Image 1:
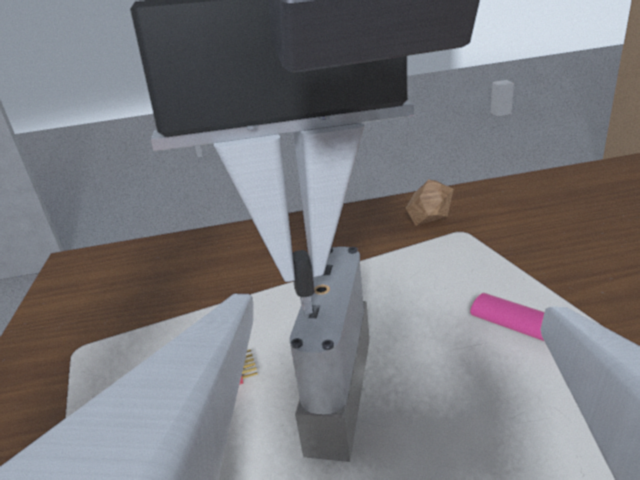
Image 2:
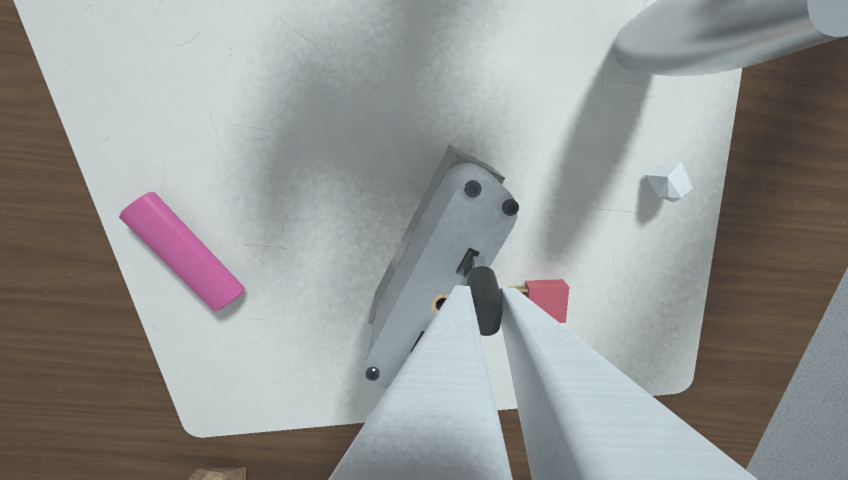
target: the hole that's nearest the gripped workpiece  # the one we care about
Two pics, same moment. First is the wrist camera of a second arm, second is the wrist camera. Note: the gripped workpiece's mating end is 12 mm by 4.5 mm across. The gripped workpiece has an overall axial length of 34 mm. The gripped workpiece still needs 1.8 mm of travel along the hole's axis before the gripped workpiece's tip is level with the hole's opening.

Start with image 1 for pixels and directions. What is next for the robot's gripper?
Swing the gripped workpiece's rear end 5° towards the camera, pivoting on its tip. Twist it 25° clockwise, as seen from its rear end. Shift the gripped workpiece 4.3 mm right and 1.6 mm towards the camera. Then slide it straight in.
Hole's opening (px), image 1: x=314, y=311
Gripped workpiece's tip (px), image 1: x=306, y=308
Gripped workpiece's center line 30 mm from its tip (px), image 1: x=301, y=262
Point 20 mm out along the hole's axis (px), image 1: x=310, y=282
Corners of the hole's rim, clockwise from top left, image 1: x=312, y=304, x=320, y=305, x=316, y=318, x=307, y=318
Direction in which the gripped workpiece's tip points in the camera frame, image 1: [0.09, 0.90, 0.42]
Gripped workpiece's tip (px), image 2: x=477, y=269
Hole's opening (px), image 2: x=467, y=262
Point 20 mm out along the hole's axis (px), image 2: x=474, y=284
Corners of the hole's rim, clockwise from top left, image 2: x=469, y=247, x=480, y=252, x=465, y=277, x=454, y=272
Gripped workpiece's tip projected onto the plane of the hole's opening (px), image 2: x=476, y=267
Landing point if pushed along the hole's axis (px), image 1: x=306, y=311
